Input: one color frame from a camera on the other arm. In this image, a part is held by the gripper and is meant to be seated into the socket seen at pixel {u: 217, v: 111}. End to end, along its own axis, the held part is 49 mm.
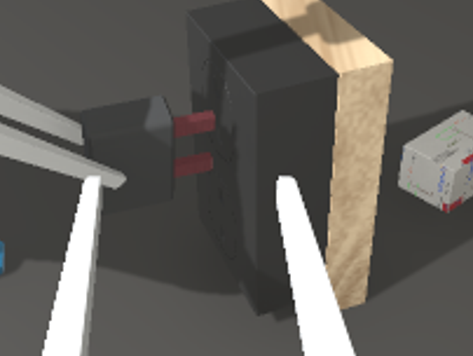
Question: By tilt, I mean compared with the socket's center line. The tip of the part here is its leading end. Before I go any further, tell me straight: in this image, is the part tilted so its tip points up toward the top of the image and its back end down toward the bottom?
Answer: No
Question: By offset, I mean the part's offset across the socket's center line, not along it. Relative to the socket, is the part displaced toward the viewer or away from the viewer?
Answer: Toward the viewer
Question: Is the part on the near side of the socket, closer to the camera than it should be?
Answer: Yes
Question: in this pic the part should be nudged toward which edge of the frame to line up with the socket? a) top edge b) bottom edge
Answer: a
